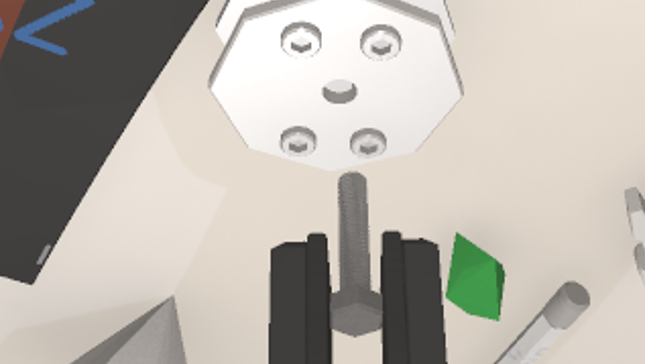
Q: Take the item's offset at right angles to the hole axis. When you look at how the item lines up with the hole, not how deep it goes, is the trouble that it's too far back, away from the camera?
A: No

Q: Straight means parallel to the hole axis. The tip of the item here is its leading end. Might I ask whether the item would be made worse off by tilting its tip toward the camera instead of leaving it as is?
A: No

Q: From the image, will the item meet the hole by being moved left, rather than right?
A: Yes

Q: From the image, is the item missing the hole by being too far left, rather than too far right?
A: No

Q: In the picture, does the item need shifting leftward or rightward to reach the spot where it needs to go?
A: It needs shifting leftward.
